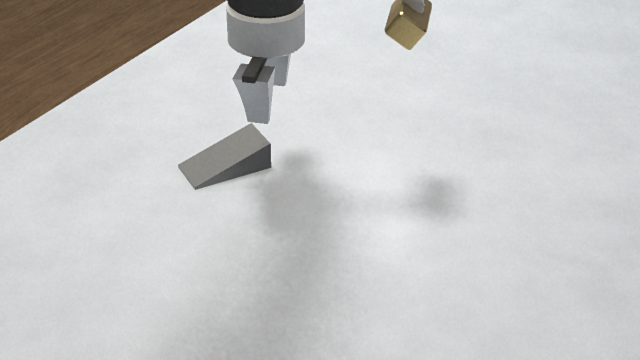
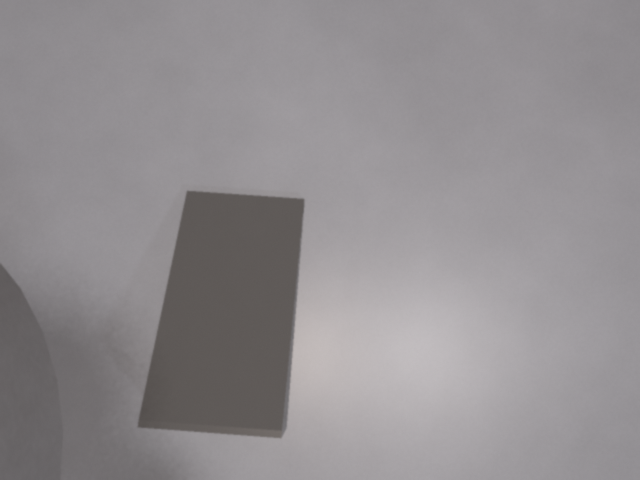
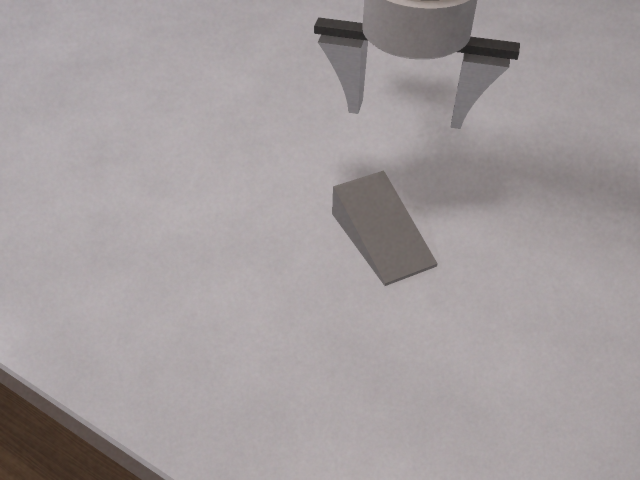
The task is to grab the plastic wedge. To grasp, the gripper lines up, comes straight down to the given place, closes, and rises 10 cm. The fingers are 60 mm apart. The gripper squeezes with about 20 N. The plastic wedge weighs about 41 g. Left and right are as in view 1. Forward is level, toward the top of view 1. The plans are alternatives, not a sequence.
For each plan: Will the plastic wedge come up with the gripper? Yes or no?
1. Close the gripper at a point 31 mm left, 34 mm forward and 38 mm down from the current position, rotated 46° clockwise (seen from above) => No
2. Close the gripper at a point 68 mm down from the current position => No
